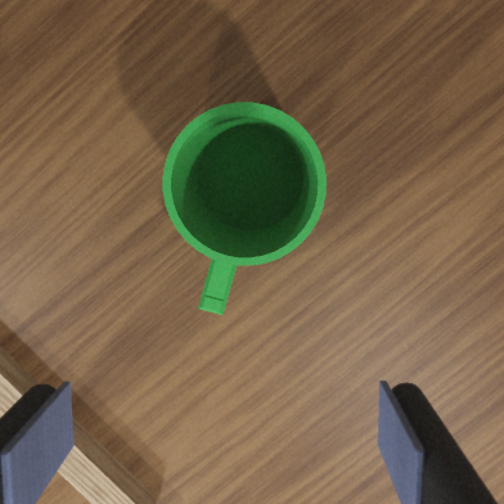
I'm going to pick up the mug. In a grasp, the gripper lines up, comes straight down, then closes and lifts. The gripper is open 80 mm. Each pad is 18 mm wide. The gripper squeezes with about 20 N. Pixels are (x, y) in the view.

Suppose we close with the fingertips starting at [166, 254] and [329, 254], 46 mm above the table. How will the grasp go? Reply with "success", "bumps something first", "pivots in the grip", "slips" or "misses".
success
